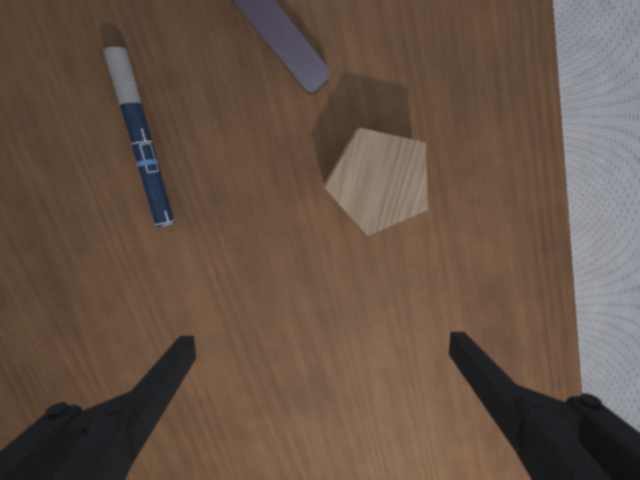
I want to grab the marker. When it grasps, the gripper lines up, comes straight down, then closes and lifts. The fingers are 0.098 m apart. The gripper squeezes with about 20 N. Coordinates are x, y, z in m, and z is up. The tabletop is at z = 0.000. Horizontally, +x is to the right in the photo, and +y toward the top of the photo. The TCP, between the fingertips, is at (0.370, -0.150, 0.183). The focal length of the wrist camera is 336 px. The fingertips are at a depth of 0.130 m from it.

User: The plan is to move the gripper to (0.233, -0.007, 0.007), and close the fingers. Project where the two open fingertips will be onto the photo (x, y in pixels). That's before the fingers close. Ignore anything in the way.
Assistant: (82, 64) and (207, 64)

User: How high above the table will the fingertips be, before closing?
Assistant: 0.007 m

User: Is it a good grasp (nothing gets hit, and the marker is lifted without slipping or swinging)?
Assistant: Yes.

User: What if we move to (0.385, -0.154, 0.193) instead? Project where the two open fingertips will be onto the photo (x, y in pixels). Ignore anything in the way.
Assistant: (227, 374) and (499, 370)

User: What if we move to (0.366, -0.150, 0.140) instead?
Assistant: (215, 302) and (409, 299)

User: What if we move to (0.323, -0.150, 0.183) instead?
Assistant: (70, 348) and (327, 344)

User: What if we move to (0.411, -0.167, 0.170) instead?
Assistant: (304, 367) and (528, 363)
